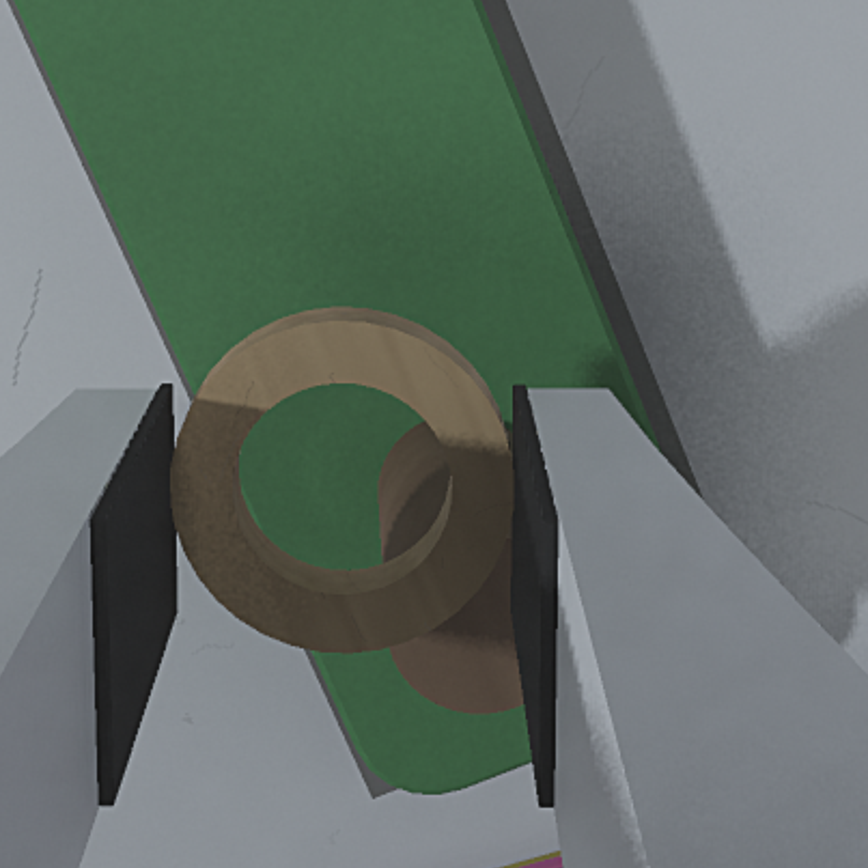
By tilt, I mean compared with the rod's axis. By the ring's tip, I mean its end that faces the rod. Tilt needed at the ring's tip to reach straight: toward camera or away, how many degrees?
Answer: Toward, 3.3°
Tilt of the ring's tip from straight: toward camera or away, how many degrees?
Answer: Away, 3.3°
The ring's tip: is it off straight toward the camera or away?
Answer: Away, by 3.3°.
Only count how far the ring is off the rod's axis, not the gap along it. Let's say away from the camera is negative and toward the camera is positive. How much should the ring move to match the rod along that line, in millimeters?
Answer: -15.0 mm
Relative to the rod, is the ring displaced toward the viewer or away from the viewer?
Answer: Toward the viewer
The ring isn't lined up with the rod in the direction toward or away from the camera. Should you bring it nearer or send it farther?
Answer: Farther
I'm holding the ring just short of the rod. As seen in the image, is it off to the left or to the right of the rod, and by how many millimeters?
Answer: To the left, 8.6 mm
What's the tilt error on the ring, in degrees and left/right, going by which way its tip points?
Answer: 1.8° right
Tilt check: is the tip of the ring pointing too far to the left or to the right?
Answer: right
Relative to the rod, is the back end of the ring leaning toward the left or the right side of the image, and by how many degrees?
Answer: Toward the left side, 1.8 degrees
